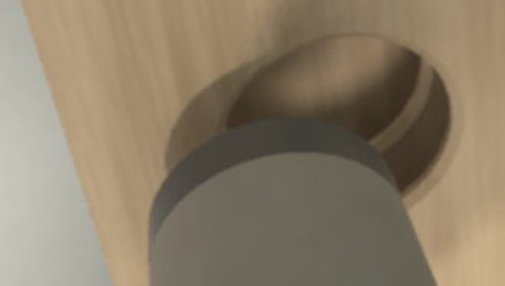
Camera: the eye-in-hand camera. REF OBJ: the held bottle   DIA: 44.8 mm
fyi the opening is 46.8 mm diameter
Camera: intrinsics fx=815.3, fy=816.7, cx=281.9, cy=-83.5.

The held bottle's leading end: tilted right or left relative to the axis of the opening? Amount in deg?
0°
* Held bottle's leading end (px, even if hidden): [272, 210]
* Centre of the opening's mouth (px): [340, 142]
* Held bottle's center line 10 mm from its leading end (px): [282, 254]
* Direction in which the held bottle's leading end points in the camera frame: [-0.17, -0.42, 0.89]
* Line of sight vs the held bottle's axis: 46°
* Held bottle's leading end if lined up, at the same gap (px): [357, 188]
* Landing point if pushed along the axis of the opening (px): [262, 162]
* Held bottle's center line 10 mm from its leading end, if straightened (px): [282, 254]
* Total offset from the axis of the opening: 15.8 mm
